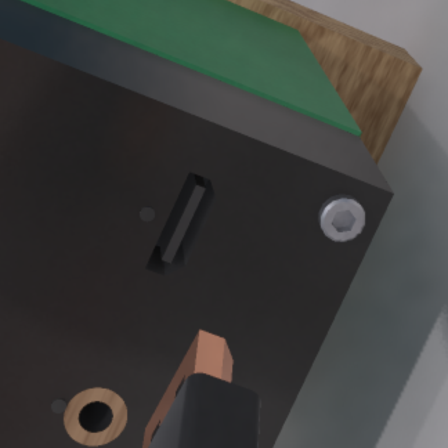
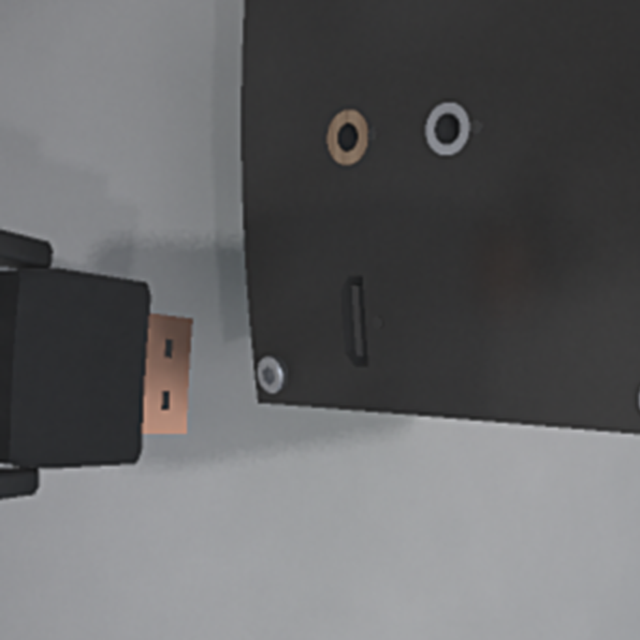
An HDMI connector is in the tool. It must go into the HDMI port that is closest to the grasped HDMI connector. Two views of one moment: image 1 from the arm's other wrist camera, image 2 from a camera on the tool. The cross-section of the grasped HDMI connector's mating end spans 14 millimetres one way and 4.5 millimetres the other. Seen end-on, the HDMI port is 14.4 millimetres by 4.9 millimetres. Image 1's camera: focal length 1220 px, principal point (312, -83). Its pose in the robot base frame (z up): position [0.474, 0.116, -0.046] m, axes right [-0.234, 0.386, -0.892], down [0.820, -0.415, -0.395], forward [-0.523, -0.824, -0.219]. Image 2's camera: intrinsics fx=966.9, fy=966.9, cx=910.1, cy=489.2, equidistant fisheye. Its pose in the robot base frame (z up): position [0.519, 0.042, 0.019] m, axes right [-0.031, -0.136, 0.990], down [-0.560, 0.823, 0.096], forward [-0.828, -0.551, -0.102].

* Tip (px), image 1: (192, 385)
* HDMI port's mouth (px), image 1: (184, 226)
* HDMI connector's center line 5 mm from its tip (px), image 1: (188, 423)
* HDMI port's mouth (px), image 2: (353, 321)
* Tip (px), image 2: (178, 375)
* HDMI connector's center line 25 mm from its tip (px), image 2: (25, 367)
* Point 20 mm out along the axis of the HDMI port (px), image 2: (268, 348)
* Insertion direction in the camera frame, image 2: [0.13, -0.32, 0.94]
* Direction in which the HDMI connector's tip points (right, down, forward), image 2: [0.06, -0.06, 1.00]
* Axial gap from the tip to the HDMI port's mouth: 38.9 mm
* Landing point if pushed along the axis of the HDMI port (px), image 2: (360, 317)
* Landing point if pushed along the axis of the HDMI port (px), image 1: (171, 227)

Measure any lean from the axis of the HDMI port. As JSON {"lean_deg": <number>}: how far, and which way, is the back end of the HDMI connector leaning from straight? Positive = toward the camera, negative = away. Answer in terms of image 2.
{"lean_deg": 7}

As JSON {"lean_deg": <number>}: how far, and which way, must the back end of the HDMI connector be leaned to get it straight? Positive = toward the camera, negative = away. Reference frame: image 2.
{"lean_deg": -7}

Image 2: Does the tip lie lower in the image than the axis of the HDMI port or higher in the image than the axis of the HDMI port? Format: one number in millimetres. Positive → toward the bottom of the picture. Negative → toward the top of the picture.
-0.4

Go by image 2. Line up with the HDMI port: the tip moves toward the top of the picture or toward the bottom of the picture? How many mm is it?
Down, 0.4 mm

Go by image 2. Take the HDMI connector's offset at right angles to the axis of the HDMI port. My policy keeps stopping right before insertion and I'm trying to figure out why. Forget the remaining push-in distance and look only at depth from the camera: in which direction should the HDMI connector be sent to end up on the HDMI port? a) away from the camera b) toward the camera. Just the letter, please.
a
